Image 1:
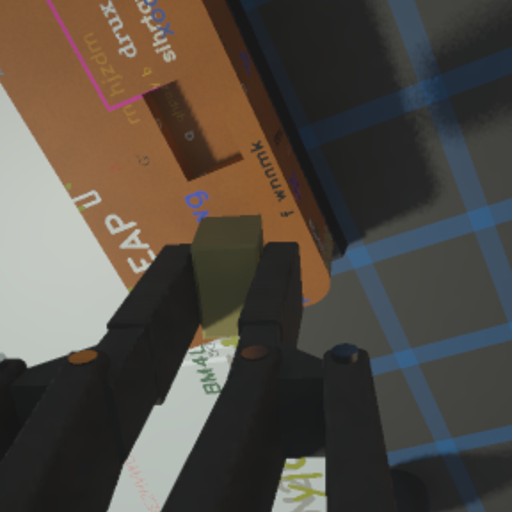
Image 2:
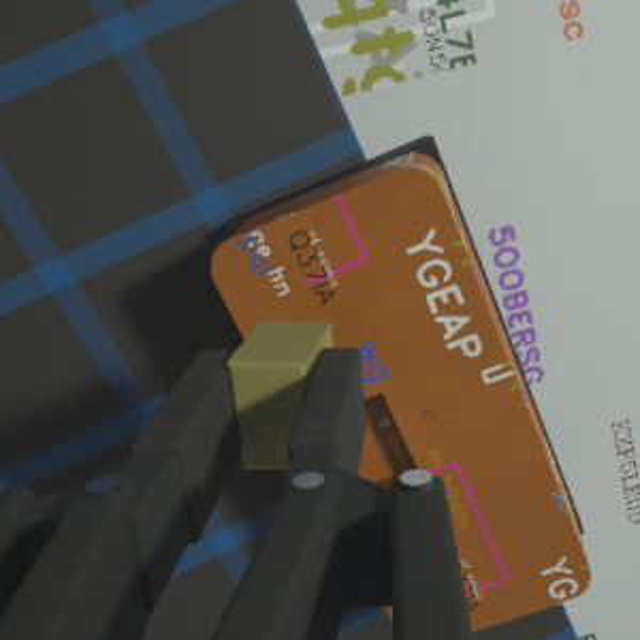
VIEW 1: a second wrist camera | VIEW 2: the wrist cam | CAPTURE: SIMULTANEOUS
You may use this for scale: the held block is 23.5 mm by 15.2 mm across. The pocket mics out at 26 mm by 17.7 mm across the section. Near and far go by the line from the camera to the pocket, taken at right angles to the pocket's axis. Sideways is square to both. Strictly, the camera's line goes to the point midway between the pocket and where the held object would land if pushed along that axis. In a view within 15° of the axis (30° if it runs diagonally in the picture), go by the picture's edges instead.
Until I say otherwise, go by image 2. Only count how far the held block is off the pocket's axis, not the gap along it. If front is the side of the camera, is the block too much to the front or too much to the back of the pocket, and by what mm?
Too much to the front, 25 mm.
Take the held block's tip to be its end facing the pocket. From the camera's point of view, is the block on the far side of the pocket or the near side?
The near side
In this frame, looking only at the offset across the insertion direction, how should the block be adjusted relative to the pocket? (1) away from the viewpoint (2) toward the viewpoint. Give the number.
1
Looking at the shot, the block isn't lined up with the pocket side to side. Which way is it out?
Left
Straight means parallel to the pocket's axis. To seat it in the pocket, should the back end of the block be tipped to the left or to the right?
right
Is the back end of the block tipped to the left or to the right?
left
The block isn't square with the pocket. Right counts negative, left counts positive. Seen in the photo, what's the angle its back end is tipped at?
4°
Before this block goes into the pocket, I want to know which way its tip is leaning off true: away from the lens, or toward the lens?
Toward the lens
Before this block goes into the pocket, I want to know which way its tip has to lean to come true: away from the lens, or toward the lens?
Away from the lens
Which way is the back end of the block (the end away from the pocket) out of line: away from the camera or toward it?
Away from the camera
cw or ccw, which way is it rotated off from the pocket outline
cw
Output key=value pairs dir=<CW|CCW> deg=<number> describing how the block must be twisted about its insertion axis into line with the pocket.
dir=CCW deg=20
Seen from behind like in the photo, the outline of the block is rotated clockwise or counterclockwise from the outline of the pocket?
clockwise
